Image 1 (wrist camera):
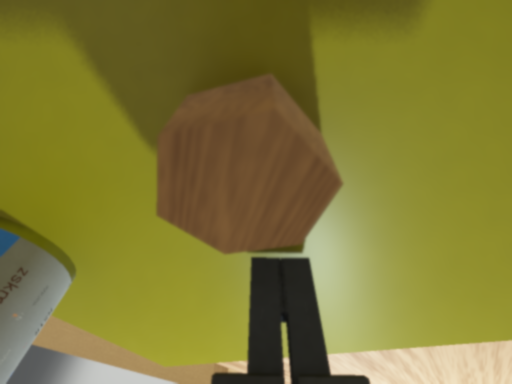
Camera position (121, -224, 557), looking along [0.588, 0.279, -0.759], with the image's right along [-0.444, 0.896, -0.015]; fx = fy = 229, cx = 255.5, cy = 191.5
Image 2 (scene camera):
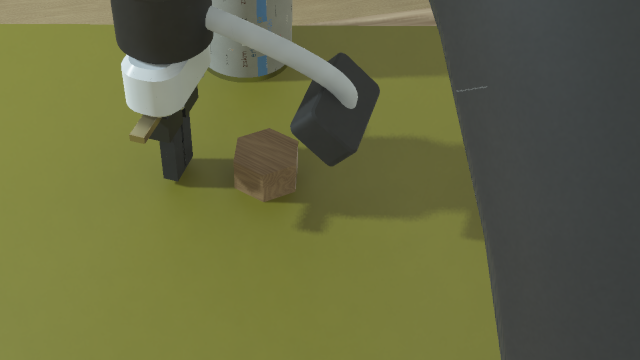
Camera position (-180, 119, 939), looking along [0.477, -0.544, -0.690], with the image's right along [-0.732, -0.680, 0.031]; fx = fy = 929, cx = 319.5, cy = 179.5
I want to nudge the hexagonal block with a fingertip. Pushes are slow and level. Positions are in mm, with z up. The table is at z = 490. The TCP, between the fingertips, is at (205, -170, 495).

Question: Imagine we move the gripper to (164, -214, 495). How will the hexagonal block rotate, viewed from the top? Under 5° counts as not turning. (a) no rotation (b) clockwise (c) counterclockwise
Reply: b
